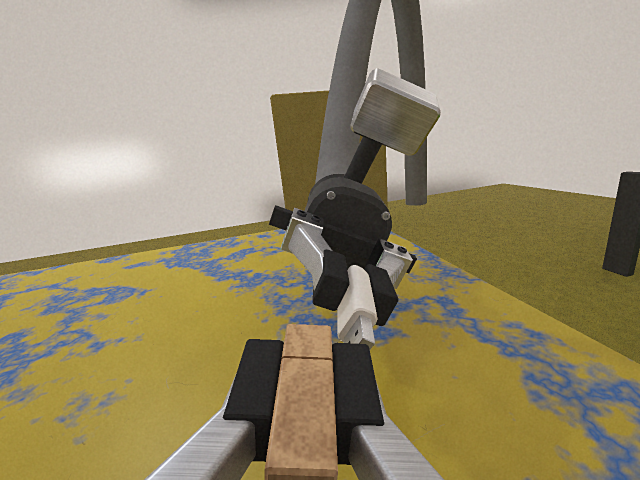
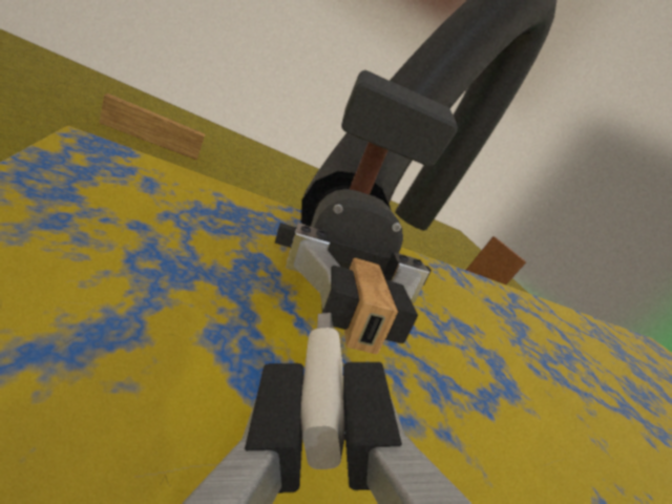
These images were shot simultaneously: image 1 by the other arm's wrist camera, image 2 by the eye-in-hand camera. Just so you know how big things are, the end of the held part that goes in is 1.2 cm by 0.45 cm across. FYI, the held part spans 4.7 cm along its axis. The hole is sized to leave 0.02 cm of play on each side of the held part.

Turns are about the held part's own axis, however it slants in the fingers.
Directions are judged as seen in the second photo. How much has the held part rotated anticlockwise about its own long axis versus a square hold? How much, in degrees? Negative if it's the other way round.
6.2
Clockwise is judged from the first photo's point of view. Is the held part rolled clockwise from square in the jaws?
Yes
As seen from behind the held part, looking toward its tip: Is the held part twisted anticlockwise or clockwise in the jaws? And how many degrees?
Anticlockwise, 6.2 degrees
